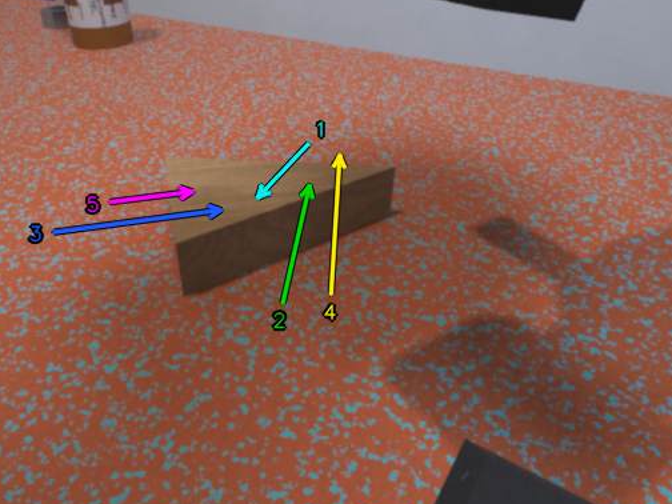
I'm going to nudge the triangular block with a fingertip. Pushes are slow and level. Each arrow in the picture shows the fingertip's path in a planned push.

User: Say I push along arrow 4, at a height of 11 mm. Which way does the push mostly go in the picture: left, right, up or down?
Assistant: up

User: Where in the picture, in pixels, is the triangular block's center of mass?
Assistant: (250, 209)

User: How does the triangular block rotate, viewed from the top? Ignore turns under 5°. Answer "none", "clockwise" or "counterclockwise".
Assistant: counterclockwise
